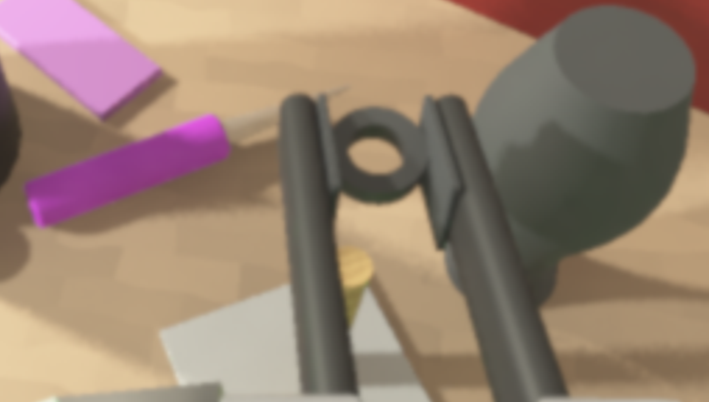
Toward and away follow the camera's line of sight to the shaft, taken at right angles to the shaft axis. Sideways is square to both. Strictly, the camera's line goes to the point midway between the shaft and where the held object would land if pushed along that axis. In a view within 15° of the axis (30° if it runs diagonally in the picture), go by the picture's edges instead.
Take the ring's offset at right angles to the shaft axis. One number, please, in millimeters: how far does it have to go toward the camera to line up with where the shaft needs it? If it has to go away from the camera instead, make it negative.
+10 mm
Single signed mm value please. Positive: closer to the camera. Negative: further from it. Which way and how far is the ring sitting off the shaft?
-10
